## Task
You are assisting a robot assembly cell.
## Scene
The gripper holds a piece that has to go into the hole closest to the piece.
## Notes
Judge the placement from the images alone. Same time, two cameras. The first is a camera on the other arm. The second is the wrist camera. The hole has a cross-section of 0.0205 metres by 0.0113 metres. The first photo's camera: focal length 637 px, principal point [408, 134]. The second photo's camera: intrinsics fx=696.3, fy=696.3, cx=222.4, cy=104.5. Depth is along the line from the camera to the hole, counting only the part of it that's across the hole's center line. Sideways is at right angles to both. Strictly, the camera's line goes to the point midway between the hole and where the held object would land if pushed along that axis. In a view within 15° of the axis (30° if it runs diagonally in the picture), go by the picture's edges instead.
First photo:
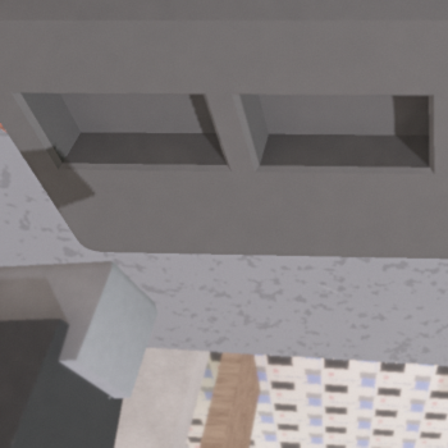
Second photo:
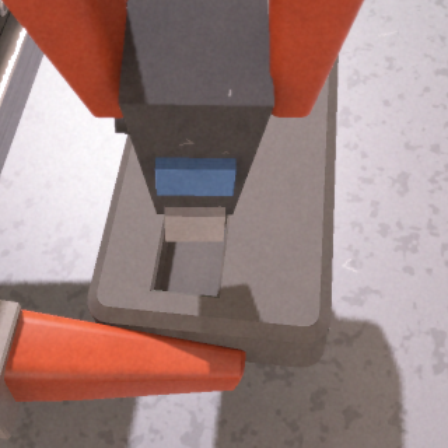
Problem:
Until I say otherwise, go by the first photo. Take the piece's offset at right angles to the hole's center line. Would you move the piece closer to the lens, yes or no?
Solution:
Yes
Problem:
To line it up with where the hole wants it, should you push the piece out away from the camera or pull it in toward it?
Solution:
Pull in
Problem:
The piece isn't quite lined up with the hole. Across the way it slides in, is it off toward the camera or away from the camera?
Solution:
away
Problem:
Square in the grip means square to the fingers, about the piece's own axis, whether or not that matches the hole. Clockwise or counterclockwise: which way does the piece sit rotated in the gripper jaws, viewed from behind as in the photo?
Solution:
Counterclockwise
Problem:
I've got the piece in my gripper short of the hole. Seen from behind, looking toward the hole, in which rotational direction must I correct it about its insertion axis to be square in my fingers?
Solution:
Clockwise
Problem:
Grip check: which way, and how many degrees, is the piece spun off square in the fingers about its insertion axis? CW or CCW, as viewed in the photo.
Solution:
CCW 2.4°
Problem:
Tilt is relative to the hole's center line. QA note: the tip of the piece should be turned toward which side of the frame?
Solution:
Right
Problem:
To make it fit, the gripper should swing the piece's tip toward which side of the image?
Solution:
Right
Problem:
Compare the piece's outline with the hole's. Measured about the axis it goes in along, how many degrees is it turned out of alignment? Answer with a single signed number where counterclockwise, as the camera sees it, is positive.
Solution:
+7.5 degrees
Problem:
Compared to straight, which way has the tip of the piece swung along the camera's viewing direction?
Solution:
Toward the camera
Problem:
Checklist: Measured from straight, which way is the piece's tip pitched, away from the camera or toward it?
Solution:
The tip is pitched 4.1° toward the camera.
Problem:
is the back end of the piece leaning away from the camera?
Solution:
yes
